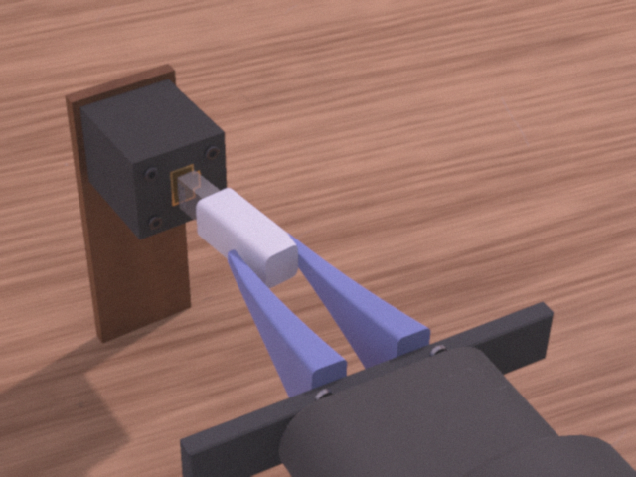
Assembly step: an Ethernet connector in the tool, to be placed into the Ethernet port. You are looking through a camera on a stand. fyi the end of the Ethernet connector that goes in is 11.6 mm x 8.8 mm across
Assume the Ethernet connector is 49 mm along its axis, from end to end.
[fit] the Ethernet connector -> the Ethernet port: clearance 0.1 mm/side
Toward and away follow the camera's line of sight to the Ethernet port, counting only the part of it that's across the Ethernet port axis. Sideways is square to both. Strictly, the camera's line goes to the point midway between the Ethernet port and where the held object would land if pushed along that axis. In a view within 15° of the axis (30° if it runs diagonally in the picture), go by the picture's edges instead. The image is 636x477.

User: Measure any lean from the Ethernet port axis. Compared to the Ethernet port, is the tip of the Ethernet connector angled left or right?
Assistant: Left.

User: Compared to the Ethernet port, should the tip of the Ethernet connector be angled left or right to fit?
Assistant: Right.
